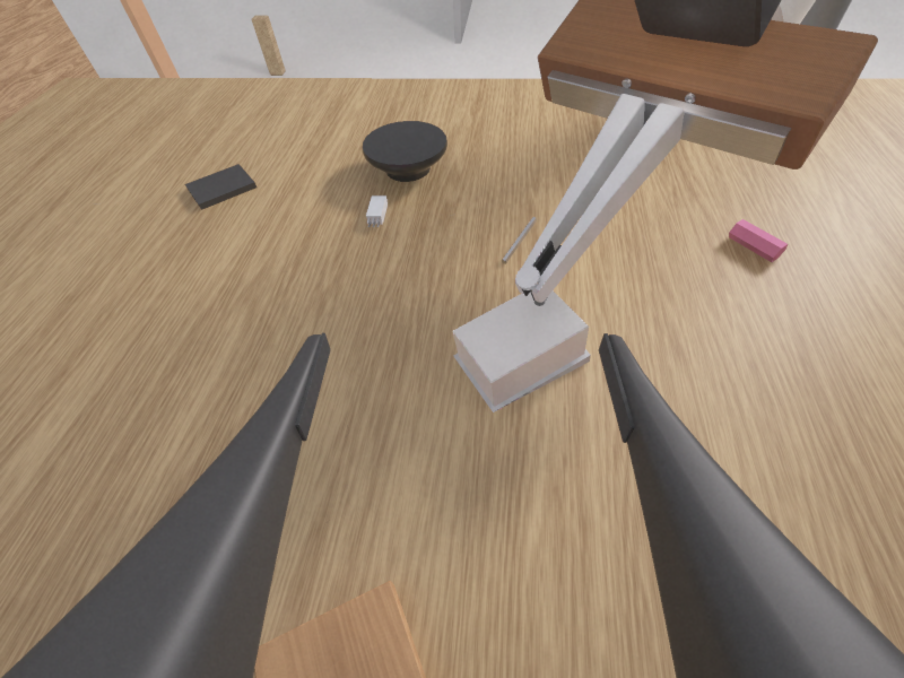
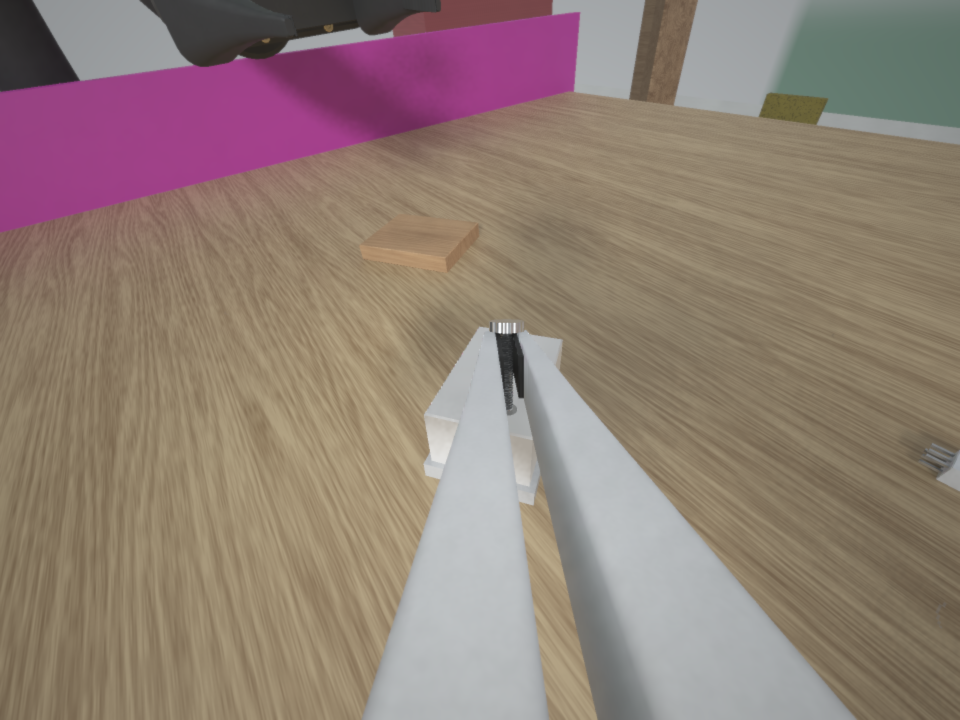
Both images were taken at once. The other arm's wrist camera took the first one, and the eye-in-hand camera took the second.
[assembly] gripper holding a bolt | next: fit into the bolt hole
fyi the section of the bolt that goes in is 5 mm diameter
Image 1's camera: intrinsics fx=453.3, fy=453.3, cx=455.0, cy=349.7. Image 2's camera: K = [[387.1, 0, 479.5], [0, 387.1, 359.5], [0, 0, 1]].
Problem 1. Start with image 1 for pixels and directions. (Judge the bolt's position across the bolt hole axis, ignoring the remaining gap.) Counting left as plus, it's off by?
-2 mm
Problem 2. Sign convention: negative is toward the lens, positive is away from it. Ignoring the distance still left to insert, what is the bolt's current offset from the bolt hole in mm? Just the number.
1
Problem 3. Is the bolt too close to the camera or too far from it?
Too far
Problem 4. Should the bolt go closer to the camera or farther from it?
Closer
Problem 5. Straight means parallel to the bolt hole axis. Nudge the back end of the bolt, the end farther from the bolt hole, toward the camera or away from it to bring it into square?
Away from it
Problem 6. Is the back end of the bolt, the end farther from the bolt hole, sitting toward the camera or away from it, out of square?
Toward the camera
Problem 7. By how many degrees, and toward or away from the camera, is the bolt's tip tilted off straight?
20.4 degrees, away from the camera.
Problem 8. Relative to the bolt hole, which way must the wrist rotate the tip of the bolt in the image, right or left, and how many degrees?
Left, 15.3 degrees
